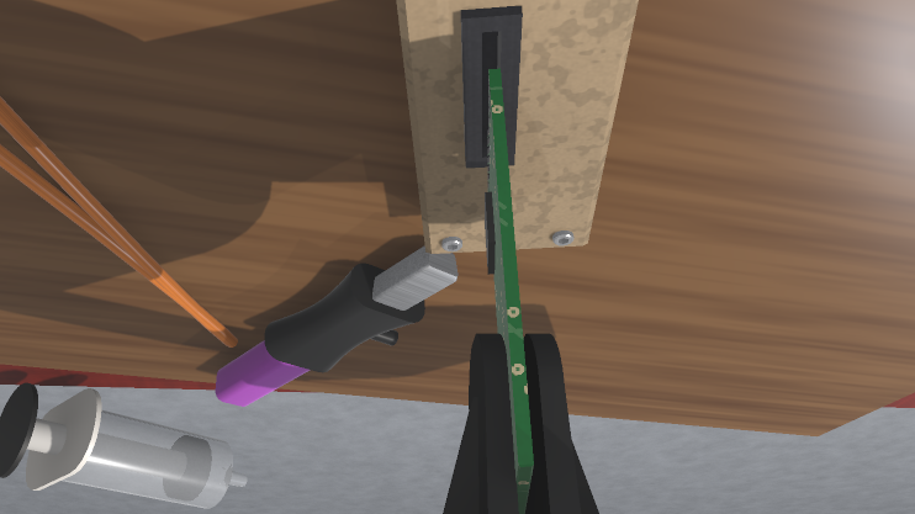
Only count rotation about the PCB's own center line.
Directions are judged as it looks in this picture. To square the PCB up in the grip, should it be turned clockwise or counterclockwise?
Clockwise
